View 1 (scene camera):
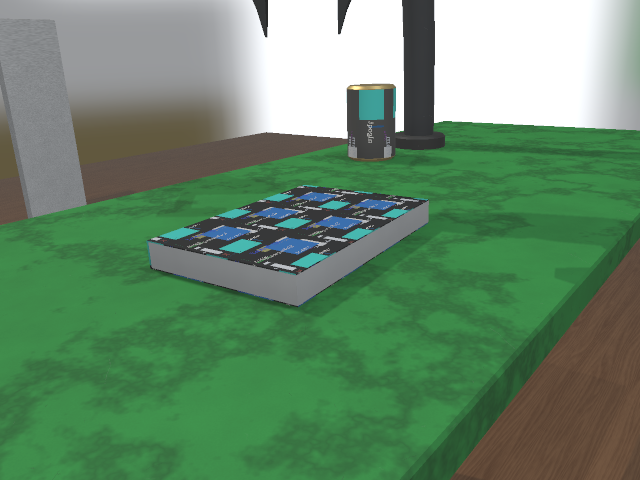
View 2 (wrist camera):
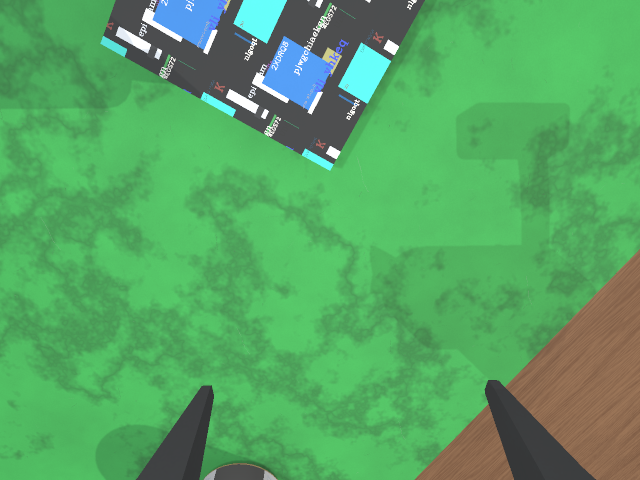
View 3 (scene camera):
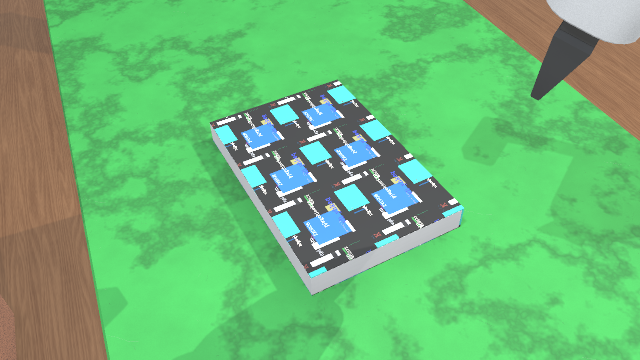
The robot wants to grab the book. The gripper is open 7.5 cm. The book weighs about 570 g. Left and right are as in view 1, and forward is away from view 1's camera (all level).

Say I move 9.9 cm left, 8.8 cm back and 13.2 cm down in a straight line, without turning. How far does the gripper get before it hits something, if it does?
All the way
